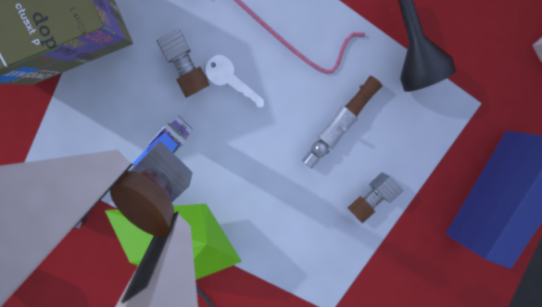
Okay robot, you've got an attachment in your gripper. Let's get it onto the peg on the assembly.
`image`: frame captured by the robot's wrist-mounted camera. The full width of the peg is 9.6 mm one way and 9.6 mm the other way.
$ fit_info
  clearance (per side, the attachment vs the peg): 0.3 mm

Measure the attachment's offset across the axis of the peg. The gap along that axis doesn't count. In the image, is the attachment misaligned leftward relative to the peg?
No
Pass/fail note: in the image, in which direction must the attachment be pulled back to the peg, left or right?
Left
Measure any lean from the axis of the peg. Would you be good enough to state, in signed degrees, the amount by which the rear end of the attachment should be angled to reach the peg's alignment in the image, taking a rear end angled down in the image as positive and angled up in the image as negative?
-3°
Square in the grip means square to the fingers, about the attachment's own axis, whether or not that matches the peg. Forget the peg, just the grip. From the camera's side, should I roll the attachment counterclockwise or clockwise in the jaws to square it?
clockwise
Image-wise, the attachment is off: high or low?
Low
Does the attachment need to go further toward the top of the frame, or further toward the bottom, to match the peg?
Further toward the top
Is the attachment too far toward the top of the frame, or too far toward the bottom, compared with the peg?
Too far toward the bottom
